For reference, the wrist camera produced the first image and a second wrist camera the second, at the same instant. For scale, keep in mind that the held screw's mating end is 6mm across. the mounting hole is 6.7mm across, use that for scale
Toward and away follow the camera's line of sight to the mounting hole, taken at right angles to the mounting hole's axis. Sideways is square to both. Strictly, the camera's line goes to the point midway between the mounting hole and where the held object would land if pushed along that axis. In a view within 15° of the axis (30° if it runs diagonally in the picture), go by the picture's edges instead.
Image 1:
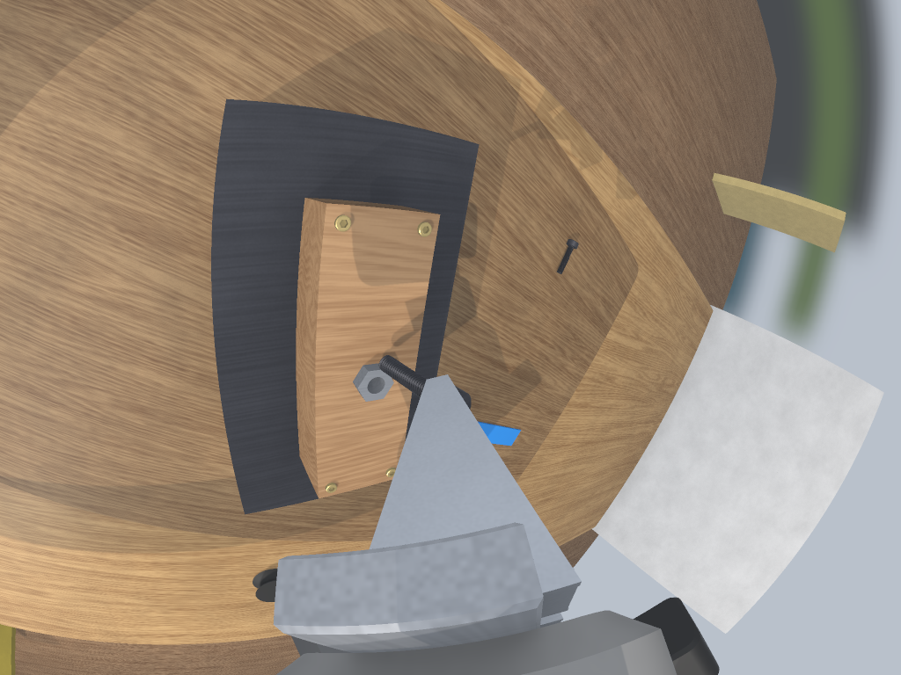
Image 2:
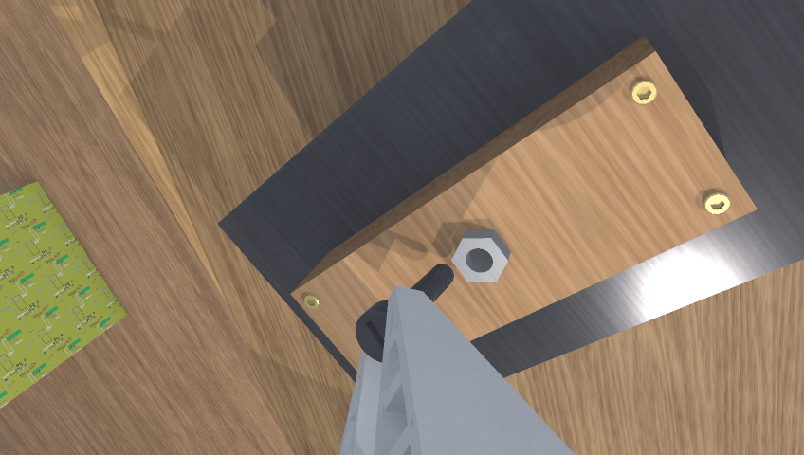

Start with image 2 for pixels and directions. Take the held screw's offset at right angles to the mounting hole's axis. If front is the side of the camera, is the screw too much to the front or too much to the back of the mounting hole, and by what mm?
Too much to the back, 7.0 mm.

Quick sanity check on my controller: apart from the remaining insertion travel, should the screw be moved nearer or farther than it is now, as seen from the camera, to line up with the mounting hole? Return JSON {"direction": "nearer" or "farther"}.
{"direction": "nearer"}

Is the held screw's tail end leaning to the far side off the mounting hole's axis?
No

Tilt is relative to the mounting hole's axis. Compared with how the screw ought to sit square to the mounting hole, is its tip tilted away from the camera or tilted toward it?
Away from the camera

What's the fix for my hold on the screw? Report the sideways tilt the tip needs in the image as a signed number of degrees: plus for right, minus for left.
-9°

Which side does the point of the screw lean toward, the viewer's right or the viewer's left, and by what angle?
The viewer's right, 9°
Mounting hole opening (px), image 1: (376, 385)
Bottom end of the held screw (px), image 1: (385, 362)
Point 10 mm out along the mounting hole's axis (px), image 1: (388, 400)
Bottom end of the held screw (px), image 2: (443, 274)
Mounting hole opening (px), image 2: (479, 260)
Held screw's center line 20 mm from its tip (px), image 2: (410, 307)
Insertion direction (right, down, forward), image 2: [0.31, -0.43, 0.85]
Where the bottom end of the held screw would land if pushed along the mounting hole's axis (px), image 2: (444, 271)
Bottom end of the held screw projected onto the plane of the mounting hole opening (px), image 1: (383, 360)

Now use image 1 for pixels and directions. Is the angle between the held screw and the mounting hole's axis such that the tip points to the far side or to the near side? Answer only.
Near side
